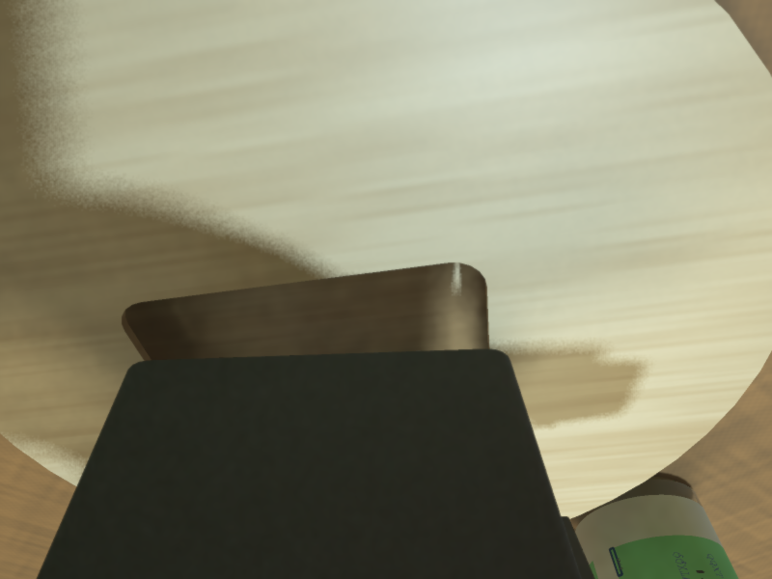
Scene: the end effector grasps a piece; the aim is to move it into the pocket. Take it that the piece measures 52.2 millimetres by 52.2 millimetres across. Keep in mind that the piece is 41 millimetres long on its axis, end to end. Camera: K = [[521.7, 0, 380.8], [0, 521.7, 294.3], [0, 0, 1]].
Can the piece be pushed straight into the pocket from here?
Not yet. Swing the piece's back end 3° left, pivoting on its leading end. Turn it 9° counterclockwise, as seen from its back end. Shift the piece 2.6 mm to the near side. Then guide it straight in.
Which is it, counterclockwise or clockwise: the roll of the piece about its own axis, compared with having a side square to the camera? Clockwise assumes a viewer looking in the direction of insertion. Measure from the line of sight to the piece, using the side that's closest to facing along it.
counterclockwise
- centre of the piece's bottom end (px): [331, 460]
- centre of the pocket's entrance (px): [332, 404]
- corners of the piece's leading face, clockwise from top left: [131, 360], [505, 347], [466, 527], [210, 539]
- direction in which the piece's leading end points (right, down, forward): [-0.05, -0.64, 0.77]
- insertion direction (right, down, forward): [0.00, -0.64, 0.77]
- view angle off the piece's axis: 57°
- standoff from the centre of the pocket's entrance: 9.5 mm
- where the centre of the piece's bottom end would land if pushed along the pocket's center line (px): [335, 413]
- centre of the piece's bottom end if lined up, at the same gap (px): [328, 451]
